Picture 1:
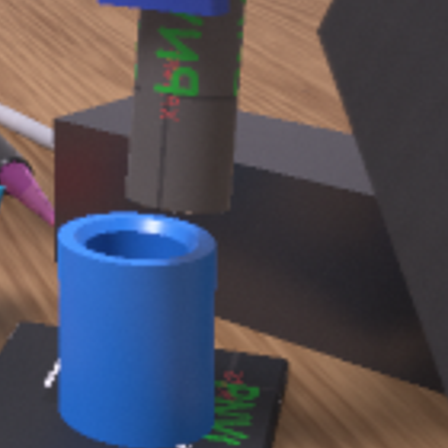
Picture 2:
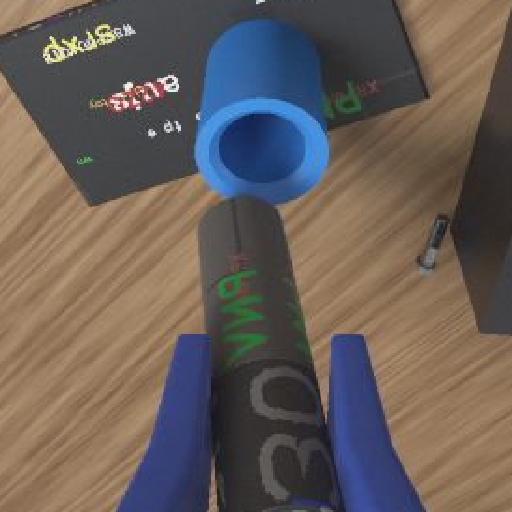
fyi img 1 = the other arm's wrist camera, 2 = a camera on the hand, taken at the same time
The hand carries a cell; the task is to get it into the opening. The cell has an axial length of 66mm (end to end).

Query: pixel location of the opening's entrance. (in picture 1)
(135, 238)
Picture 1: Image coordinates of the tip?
(177, 203)
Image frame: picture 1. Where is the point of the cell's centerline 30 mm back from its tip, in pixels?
(189, 41)
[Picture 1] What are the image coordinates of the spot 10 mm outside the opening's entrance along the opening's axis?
(135, 188)
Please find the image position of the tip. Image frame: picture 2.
(240, 228)
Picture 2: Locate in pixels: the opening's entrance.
(262, 154)
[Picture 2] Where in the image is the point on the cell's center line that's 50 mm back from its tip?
(271, 447)
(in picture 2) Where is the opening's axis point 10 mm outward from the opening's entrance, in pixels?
(261, 184)
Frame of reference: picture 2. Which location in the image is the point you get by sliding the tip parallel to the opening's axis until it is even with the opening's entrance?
(241, 195)
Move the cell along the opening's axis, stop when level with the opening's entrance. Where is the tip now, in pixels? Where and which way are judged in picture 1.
(177, 258)
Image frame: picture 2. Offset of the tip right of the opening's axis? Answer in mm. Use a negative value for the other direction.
-4
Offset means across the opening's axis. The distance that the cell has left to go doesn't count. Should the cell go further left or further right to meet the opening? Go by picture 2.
right
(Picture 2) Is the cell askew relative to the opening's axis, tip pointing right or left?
Left
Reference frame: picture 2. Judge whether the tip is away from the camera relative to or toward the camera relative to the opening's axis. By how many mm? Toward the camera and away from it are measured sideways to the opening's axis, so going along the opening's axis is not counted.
Away, 12 mm
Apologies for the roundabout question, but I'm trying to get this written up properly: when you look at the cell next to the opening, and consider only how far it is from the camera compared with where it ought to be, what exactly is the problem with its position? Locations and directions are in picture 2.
It's too far from the camera
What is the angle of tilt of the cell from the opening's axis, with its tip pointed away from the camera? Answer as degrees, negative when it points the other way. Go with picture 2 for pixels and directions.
0
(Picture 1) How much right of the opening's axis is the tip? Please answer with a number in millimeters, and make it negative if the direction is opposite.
7
